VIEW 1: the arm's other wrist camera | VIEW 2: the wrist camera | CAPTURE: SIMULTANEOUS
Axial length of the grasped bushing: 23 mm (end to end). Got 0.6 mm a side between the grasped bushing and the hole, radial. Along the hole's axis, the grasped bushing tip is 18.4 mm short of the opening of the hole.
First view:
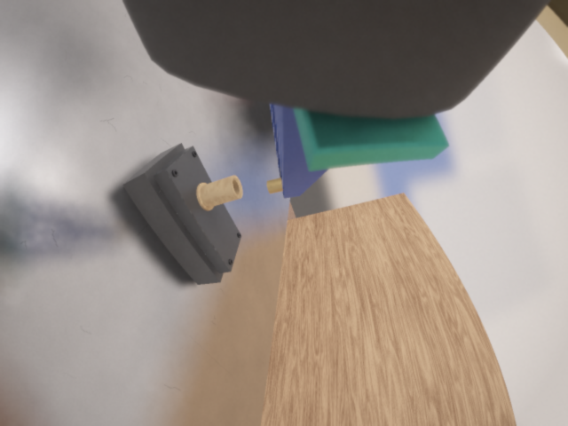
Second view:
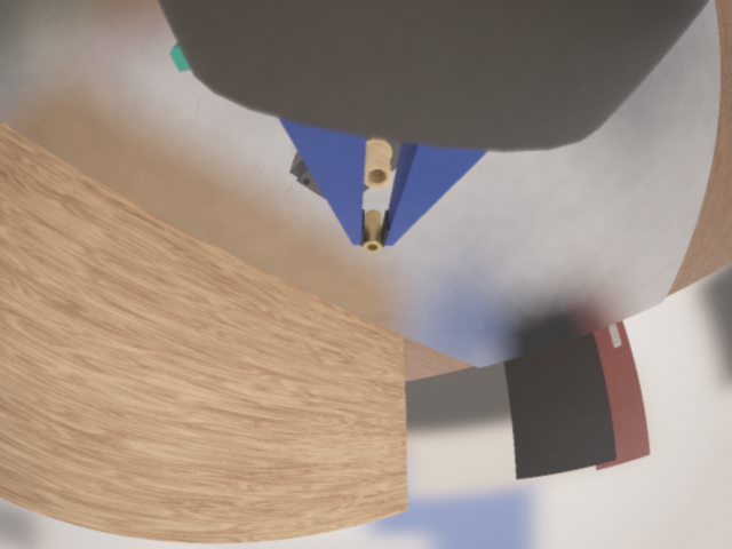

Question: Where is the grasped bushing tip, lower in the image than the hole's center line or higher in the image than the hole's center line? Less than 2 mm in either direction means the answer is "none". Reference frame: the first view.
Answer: lower
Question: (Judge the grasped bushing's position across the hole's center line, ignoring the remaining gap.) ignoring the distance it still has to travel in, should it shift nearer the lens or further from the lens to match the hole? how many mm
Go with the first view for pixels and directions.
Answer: nearer the lens, 11.1 mm
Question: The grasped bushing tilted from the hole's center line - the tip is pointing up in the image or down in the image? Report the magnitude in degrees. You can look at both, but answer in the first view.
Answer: up, 2°
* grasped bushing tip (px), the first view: (269, 187)
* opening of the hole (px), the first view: (237, 186)
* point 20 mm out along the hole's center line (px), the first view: (264, 178)
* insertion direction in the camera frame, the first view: [-0.95, 0.23, 0.24]
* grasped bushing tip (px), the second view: (373, 215)
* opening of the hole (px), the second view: (377, 177)
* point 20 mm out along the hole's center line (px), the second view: (377, 201)
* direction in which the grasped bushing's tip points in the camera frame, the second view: [0.04, -0.85, 0.53]
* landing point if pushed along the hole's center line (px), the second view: (373, 193)
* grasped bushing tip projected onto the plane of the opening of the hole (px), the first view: (245, 193)
